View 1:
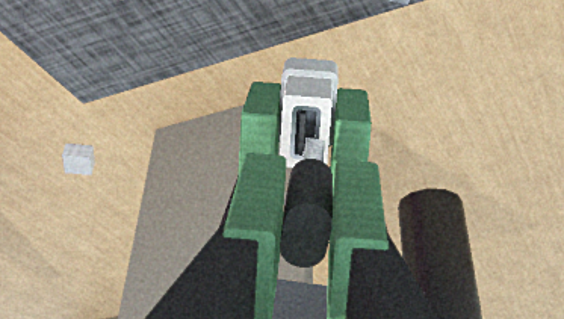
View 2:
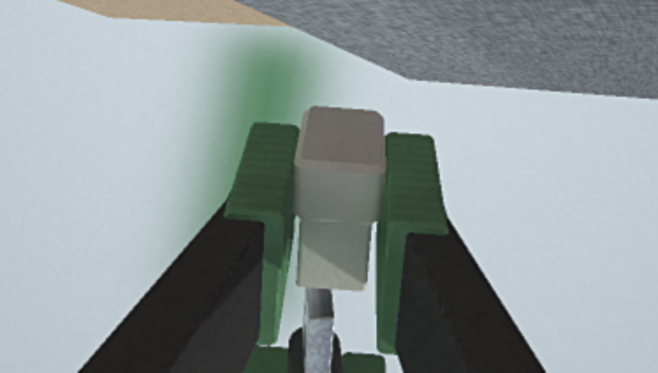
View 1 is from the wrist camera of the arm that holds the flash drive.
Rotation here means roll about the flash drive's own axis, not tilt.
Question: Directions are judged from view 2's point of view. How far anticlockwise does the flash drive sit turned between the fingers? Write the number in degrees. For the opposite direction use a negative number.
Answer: 6.9

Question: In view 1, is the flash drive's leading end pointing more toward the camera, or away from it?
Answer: Away

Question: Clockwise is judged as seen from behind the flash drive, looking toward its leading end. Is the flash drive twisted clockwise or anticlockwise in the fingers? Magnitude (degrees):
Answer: 6.9 deg clockwise
